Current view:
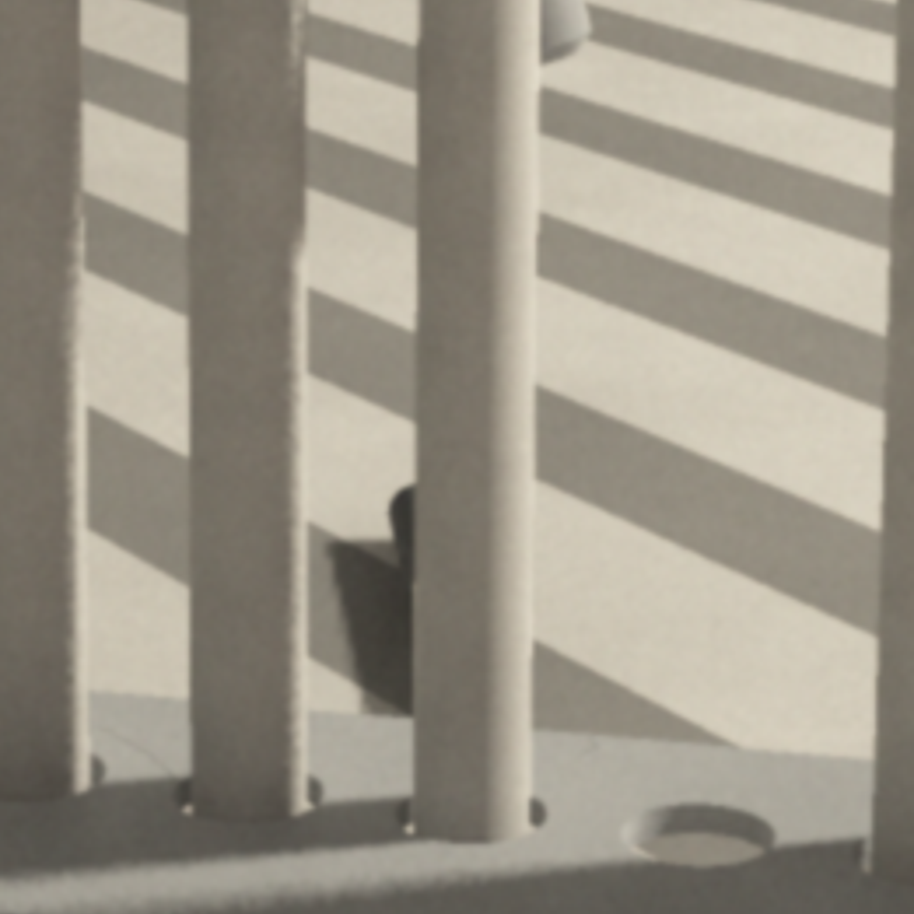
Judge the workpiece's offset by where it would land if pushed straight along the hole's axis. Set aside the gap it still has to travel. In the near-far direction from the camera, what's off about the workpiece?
It's too far from the camera.

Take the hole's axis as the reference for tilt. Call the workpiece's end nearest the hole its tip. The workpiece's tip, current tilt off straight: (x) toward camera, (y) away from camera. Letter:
x

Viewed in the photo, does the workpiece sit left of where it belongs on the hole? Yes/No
Yes

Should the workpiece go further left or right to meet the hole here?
right

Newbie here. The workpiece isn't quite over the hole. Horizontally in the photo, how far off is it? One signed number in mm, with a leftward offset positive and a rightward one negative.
+10.5 mm

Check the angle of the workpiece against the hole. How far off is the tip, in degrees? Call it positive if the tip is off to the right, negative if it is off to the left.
+15.8°

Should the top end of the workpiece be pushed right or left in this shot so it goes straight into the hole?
Right.
